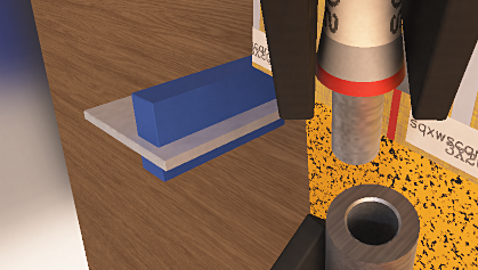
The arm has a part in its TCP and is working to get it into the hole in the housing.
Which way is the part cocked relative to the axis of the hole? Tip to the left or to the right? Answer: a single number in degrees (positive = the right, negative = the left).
0

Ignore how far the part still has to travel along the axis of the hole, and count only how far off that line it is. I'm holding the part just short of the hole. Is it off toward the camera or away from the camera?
It's off away from the camera.

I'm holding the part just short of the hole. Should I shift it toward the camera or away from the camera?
I should shift it toward the camera.

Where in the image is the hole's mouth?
[372, 220]

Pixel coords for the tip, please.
[355, 147]

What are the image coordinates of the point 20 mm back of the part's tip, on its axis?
[359, 65]

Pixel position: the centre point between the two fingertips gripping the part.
[360, 53]

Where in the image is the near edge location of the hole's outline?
[371, 243]

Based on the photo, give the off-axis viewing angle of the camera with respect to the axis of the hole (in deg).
38

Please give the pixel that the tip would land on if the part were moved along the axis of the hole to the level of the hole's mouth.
[352, 187]

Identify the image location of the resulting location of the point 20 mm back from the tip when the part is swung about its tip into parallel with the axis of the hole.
[360, 65]

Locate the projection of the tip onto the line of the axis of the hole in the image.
[376, 179]
